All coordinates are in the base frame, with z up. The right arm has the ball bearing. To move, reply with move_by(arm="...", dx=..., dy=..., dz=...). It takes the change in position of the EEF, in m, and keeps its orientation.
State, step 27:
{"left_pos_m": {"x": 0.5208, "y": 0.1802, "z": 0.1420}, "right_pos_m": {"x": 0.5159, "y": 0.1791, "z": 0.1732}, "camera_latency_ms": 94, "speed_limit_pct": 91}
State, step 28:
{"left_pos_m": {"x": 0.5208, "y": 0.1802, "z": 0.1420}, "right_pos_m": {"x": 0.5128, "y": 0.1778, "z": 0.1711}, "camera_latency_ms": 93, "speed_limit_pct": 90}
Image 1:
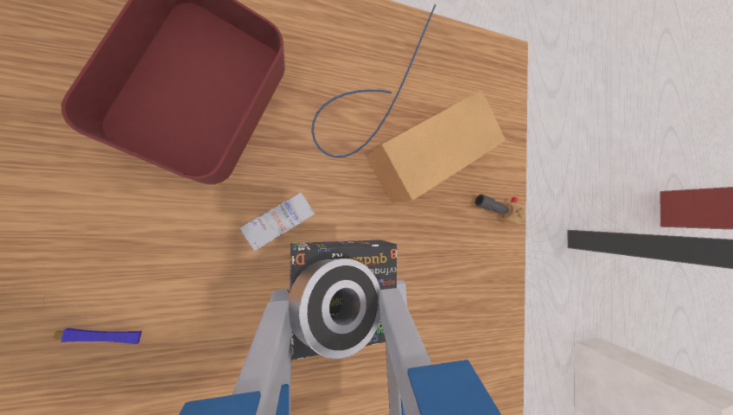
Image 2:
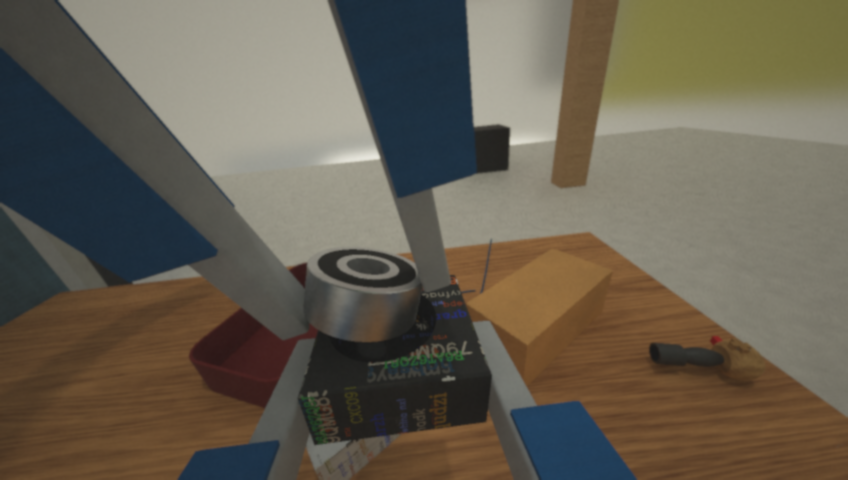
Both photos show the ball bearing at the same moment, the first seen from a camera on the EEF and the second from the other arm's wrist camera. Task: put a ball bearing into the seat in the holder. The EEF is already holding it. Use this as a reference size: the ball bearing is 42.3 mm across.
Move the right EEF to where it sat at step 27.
move_by(arm="right", dx=0.0031, dy=0.0013, dz=0.0021)

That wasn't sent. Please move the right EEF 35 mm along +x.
move_by(arm="right", dx=0.0350, dy=0.0000, dz=0.0000)
